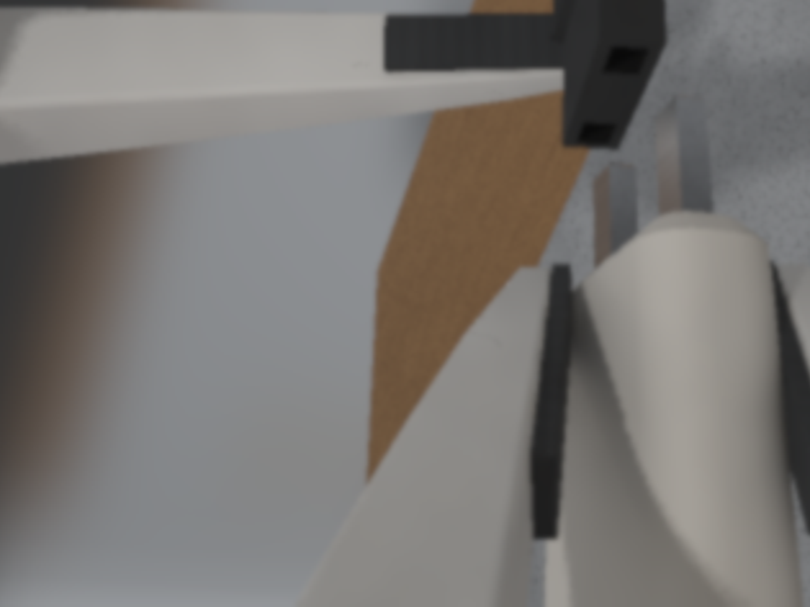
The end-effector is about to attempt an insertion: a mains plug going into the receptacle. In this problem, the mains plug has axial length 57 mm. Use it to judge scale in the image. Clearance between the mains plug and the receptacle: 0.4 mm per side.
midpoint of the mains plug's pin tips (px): [645, 140]
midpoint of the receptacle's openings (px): [609, 99]
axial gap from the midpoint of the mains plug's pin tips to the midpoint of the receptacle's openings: 5.5 mm
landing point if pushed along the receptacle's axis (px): [643, 101]
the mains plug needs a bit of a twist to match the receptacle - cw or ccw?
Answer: ccw
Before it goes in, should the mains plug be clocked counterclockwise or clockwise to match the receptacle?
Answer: counterclockwise
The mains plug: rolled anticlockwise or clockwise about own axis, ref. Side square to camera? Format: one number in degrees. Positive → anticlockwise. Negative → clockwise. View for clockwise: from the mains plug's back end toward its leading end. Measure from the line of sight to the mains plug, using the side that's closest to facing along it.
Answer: -24
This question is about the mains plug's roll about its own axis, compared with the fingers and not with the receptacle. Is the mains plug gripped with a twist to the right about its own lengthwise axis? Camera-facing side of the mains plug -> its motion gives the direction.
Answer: yes
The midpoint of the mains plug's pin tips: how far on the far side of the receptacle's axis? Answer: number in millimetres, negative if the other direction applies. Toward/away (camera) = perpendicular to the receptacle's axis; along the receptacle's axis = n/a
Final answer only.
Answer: 1.0
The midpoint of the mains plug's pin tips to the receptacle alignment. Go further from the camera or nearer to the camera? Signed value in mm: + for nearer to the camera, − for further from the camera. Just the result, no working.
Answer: 1.0
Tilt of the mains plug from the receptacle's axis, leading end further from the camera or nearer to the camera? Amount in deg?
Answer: 0 degrees
